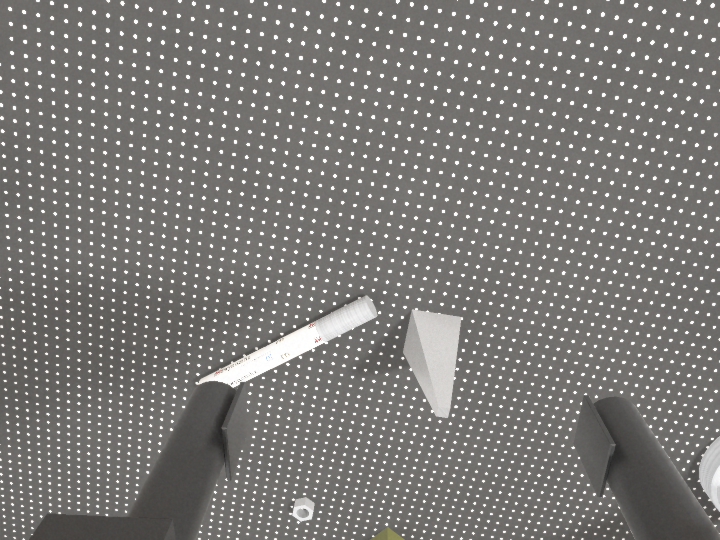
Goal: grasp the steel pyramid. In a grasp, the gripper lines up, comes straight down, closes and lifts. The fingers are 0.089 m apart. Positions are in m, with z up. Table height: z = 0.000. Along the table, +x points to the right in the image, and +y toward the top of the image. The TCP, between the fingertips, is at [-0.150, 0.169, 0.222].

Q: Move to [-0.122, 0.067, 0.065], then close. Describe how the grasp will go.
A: It's held firmly, and lifts cleanly.
